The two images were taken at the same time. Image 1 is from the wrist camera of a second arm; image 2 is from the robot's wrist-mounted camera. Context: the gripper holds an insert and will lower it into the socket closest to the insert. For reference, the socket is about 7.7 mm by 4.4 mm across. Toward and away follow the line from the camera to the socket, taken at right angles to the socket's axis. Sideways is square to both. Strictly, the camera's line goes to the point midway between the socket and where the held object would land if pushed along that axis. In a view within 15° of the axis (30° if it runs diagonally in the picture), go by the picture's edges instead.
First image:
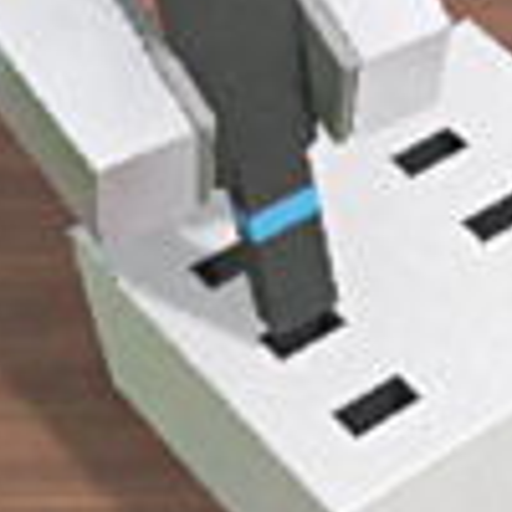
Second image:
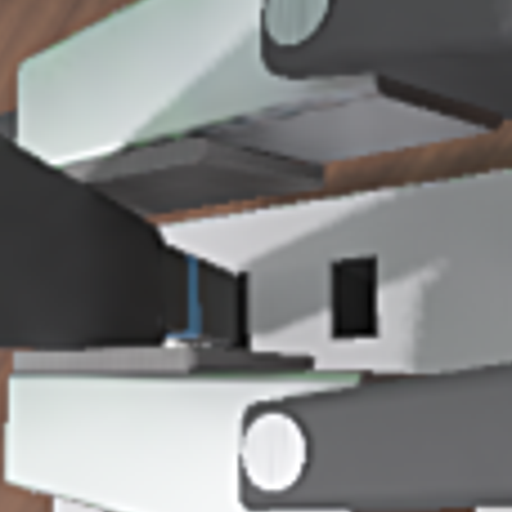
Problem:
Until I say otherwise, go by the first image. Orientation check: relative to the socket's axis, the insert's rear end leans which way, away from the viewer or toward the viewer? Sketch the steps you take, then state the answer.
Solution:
If it were straight, the insert would be seen about 45° from end-on
It's seen about 51° from end-on
Its rear end leans 51 - 45 = 6° away from the viewer, so its tip points toward the viewer
So: Away

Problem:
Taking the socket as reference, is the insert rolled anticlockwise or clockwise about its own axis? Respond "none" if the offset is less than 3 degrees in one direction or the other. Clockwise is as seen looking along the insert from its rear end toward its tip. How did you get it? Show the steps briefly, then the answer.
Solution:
Across its tip, its midline runs from (267, 328) to (330, 294)
Matched to the socket, that would run from (267, 328) to (330, 294)
So it's rolled about 0°
So: none

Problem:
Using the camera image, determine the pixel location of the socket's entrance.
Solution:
(302, 330)

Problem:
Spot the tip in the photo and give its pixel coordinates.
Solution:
(299, 311)

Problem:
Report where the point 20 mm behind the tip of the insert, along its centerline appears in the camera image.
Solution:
(262, 145)

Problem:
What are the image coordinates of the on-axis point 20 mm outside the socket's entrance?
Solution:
(270, 180)

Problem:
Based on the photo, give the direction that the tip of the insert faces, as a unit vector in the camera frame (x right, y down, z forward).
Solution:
[0.06, 0.80, 0.59]

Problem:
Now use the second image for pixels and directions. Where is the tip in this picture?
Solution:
(217, 309)

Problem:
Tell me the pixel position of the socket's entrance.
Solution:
(228, 312)

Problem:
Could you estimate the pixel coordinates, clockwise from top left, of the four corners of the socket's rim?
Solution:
(208, 277), (248, 272), (249, 347), (209, 351)

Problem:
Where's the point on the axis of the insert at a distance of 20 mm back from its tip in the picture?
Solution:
(145, 287)

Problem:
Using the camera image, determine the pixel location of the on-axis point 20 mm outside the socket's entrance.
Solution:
(139, 285)

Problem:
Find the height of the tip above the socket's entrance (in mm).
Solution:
2.7

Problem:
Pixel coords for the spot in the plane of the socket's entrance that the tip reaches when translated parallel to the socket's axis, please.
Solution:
(228, 312)

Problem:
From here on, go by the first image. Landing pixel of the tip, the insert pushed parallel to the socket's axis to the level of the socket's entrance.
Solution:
(303, 330)
